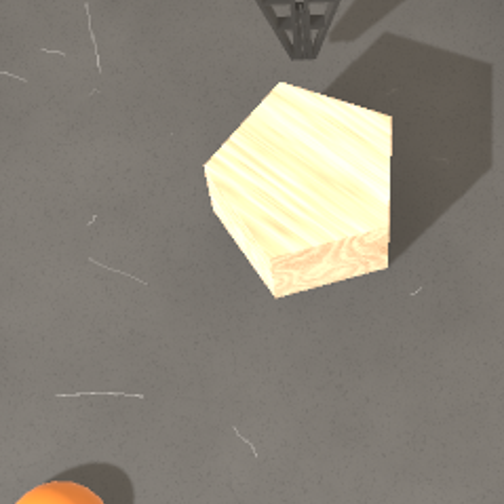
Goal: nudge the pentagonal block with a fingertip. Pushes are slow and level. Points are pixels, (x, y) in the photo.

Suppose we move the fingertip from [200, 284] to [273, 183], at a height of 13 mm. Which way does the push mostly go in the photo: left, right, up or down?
up

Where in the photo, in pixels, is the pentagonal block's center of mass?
[308, 191]

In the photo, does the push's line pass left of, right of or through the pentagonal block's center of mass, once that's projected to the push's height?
Left of it

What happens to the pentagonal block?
It slides, and turns clockwise by about 20° (seen from above).
